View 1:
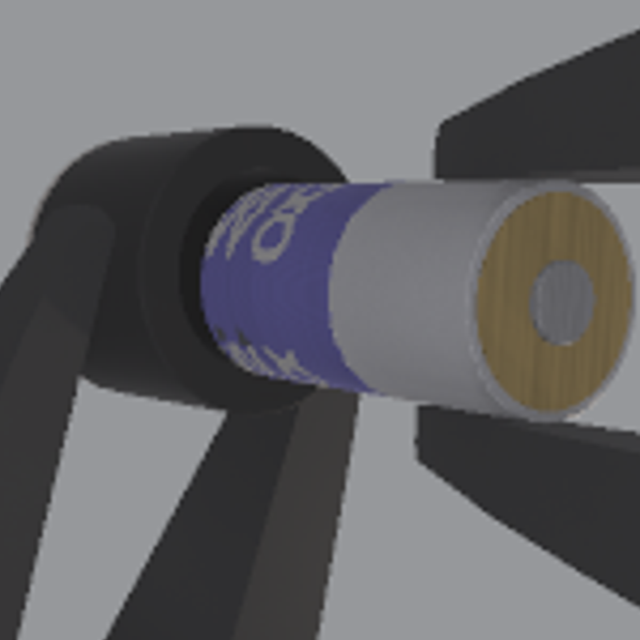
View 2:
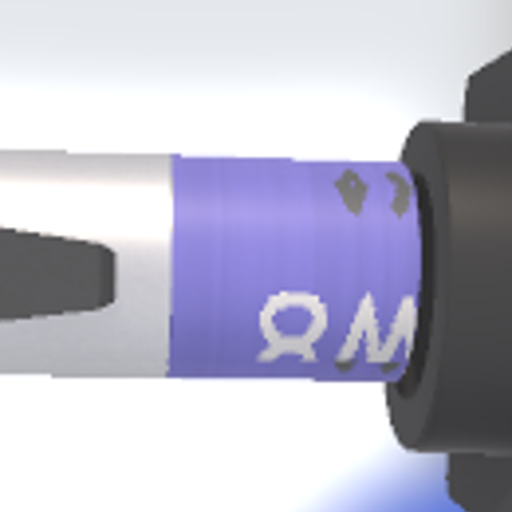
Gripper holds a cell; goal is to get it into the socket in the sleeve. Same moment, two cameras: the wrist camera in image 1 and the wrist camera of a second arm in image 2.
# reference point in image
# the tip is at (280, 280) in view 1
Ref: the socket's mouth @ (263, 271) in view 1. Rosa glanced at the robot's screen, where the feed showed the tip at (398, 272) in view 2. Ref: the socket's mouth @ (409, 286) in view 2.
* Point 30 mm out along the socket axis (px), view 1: (414, 277)
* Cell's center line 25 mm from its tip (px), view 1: (402, 290)
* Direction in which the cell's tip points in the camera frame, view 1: [-0.57, -0.06, 0.82]
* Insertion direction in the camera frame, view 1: [-0.59, -0.04, 0.81]
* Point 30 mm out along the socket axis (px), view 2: (157, 275)
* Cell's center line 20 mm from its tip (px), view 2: (229, 268)
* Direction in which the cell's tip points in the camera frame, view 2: [0.99, 0.02, 0.11]
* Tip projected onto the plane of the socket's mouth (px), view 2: (412, 273)
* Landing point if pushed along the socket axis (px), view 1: (272, 280)
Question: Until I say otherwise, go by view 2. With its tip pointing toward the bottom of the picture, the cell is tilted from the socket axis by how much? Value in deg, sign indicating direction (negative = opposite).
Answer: -1
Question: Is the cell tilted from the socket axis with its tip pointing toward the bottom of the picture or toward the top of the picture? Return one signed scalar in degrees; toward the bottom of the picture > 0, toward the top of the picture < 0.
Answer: -1
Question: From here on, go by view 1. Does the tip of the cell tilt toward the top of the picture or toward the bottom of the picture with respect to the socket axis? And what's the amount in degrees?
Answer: 1° up
